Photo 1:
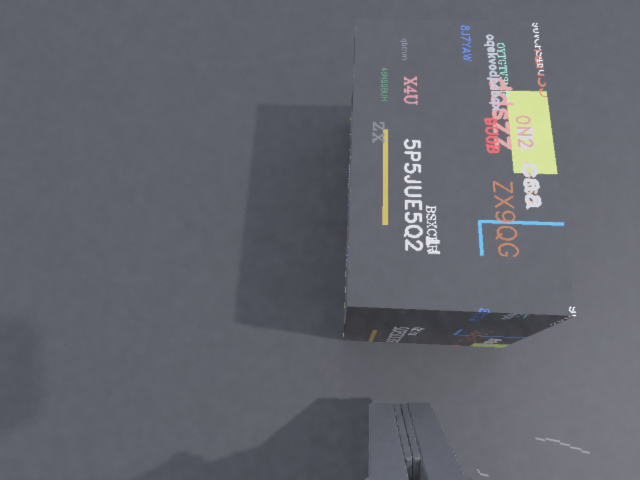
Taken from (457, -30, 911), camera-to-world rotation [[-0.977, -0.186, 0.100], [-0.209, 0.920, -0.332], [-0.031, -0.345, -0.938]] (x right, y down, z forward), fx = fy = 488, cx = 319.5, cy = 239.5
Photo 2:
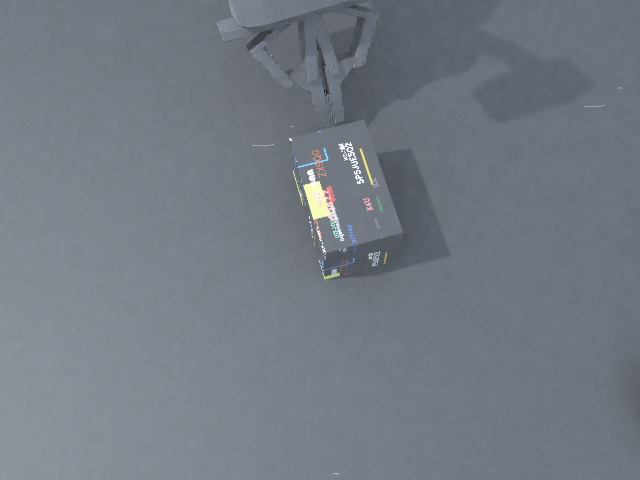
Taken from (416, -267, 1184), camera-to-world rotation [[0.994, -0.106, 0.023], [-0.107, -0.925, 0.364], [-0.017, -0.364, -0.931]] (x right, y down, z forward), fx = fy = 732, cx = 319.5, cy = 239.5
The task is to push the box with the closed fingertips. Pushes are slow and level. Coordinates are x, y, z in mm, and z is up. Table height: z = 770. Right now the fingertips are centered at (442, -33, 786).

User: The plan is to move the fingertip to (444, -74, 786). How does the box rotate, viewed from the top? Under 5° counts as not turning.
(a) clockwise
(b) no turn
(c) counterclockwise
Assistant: b
